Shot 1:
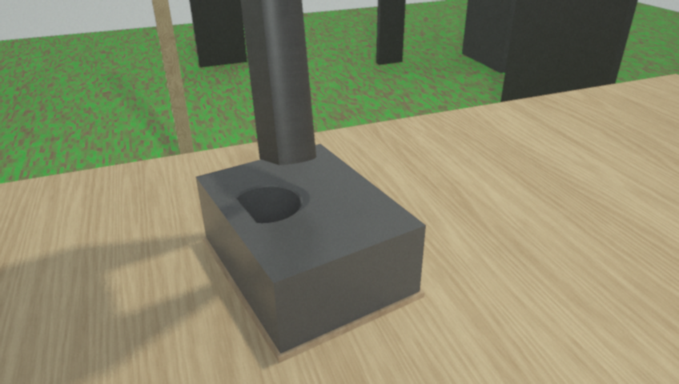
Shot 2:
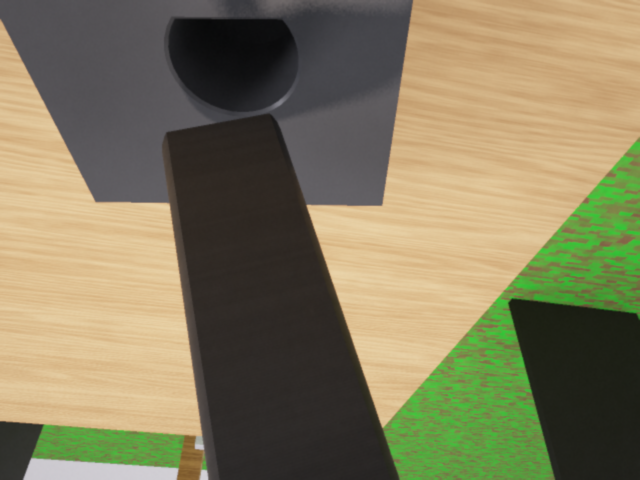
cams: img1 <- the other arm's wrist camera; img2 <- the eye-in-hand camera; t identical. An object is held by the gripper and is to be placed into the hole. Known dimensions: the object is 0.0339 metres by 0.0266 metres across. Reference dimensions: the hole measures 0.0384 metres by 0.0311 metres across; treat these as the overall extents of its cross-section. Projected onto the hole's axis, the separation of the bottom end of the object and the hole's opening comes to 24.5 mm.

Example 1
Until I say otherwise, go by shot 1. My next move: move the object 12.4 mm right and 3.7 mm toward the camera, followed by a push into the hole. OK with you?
Not yet. That move goes the wrong way. Tilt the object's back end 18° toward the camera, pivoting on its leading end. Move the object 12.4 mm left and 3.7 mm toward the camera. Then slide it straight in.
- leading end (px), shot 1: (285, 159)
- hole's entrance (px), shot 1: (266, 202)
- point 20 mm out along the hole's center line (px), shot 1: (263, 171)
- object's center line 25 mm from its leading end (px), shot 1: (280, 113)
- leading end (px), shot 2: (224, 148)
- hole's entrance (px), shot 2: (233, 60)
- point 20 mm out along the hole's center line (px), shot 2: (224, 100)
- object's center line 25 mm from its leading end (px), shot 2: (240, 216)
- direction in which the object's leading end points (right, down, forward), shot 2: [-0.27, -0.80, 0.54]
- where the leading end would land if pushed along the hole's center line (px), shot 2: (235, 97)
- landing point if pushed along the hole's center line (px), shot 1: (288, 197)
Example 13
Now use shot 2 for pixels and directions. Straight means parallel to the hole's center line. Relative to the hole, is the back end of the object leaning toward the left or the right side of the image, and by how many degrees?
Toward the right side, 18 degrees
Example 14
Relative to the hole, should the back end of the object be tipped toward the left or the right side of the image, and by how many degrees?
Toward the left side, 18 degrees
